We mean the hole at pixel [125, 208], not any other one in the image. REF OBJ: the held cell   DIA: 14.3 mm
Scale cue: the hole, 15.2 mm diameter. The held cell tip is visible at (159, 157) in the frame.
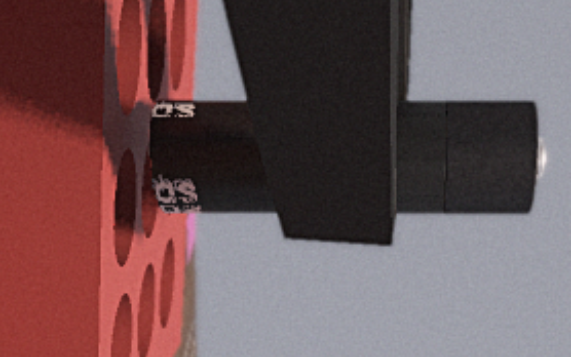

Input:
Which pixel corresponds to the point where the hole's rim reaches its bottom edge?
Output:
(122, 266)
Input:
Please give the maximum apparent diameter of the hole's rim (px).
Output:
119
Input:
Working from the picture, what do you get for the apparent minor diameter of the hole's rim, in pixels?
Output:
22
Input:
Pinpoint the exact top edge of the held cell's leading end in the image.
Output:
(157, 100)
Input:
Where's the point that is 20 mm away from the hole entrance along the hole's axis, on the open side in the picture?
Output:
(275, 228)
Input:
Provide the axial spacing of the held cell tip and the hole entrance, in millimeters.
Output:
3.5
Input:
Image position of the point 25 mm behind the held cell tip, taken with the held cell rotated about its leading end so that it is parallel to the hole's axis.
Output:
(344, 183)
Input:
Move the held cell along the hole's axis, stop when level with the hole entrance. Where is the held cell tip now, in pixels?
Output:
(133, 153)
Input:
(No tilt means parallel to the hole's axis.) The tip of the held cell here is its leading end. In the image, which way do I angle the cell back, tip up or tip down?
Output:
Tip up
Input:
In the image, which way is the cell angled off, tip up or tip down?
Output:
Tip down
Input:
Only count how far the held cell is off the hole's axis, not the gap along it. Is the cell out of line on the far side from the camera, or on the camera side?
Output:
On the far side from the camera, 3.6 mm.
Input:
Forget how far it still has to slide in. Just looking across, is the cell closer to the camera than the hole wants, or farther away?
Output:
farther away
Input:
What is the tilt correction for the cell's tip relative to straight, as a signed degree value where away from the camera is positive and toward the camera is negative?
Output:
-3°
